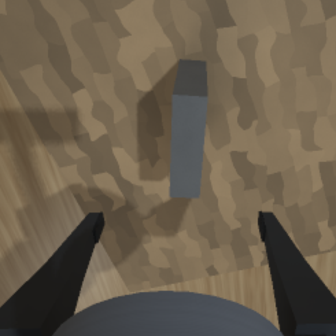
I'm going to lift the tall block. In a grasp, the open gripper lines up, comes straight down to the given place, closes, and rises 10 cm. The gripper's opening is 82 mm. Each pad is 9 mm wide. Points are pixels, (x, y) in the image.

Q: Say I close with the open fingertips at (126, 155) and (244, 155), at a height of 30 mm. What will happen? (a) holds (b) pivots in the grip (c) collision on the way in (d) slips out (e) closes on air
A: a
